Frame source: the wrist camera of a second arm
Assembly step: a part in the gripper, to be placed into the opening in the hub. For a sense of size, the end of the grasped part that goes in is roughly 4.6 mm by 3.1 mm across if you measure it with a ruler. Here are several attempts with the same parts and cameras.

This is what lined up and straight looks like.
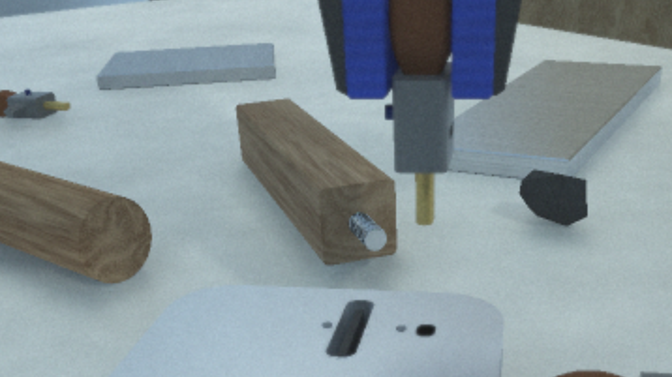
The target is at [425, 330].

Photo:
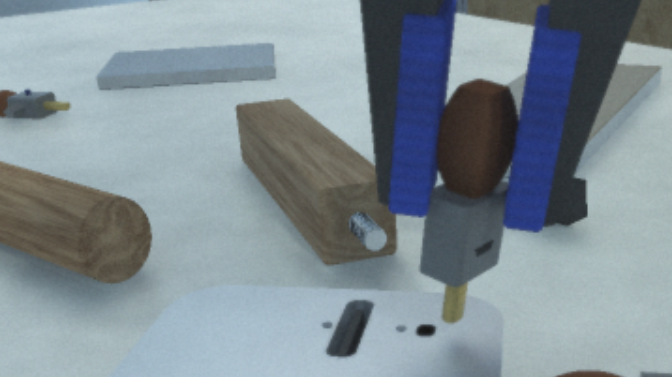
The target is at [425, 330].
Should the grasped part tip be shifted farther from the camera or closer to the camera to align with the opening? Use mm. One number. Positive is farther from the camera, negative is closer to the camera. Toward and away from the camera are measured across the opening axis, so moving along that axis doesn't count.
3

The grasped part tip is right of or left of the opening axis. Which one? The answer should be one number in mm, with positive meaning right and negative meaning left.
5

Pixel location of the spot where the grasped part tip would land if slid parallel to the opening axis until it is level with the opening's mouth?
[452, 337]

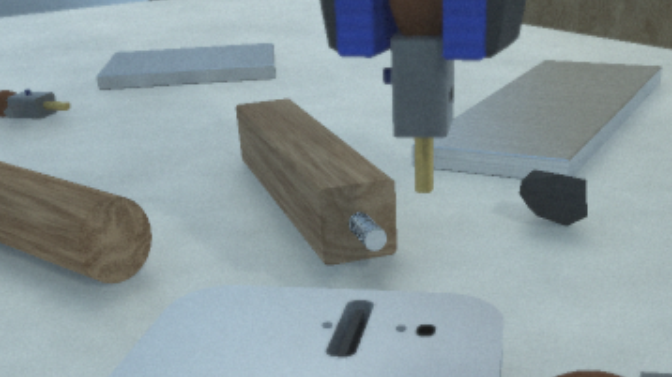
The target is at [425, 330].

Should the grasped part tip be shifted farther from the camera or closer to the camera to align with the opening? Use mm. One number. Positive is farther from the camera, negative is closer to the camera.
0

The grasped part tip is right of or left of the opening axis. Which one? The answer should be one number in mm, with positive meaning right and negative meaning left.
0

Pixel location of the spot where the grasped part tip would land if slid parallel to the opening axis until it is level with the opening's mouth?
[425, 330]

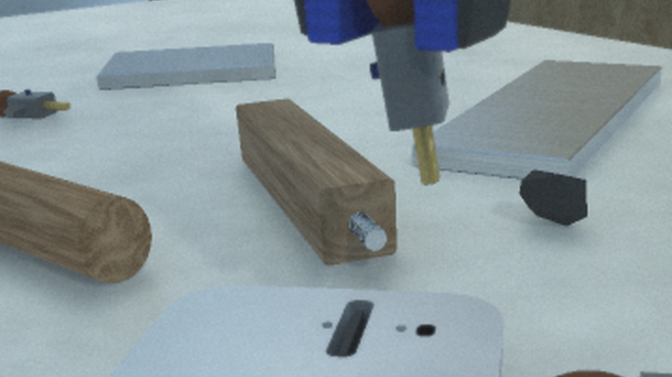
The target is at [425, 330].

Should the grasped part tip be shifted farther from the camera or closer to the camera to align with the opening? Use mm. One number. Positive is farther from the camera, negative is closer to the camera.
3

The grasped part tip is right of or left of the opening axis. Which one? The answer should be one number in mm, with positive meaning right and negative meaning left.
1

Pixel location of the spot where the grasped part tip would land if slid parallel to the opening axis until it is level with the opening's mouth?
[431, 338]

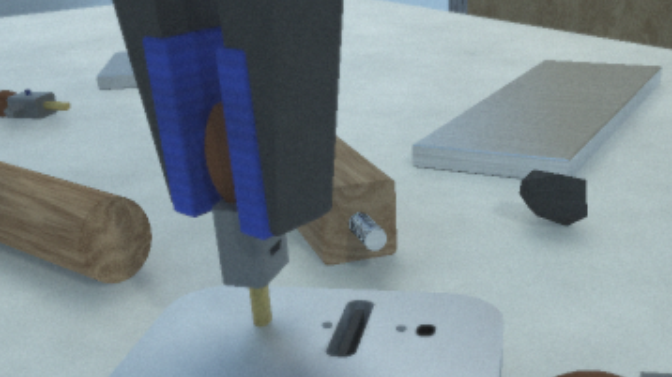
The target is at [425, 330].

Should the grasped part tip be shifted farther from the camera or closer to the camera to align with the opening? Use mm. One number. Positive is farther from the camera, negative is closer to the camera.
-8

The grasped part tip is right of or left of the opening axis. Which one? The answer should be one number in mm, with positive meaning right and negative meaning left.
-31

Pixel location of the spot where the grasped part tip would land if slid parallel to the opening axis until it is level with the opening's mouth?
[263, 322]

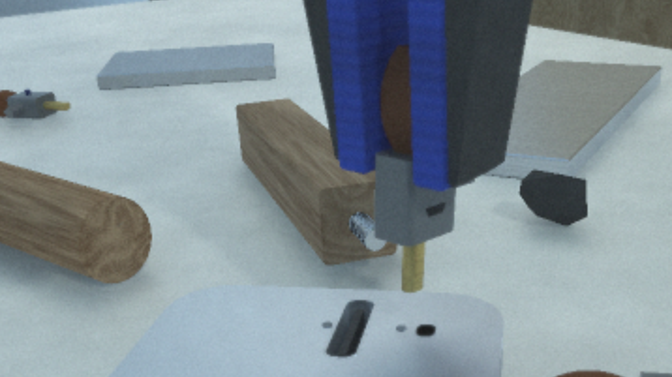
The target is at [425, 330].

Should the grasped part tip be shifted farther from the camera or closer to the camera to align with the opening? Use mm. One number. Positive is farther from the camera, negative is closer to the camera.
0

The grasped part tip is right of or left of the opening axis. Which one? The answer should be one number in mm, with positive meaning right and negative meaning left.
-2

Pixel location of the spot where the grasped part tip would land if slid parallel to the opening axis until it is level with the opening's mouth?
[412, 329]

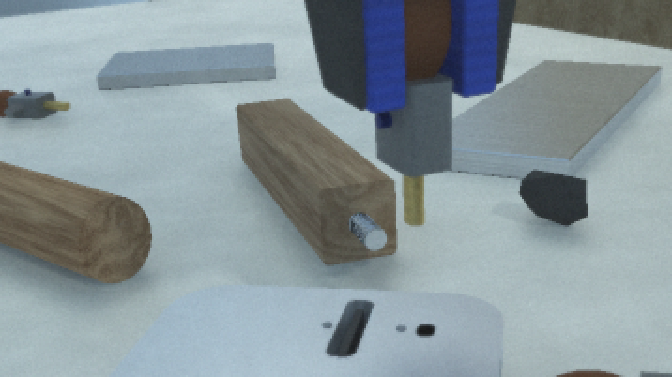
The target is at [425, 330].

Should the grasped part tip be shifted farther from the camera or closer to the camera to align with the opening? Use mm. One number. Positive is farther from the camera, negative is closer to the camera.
-3

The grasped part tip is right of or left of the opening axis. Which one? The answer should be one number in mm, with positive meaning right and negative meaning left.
-2

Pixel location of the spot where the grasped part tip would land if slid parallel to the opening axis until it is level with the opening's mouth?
[415, 323]

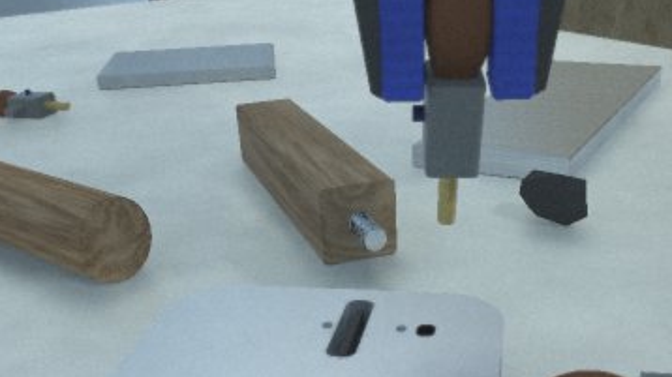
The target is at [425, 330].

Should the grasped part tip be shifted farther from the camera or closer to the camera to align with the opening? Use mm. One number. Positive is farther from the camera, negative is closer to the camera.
0

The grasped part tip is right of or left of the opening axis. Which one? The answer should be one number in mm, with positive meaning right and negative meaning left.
4

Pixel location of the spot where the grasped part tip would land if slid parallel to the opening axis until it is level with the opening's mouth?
[445, 331]
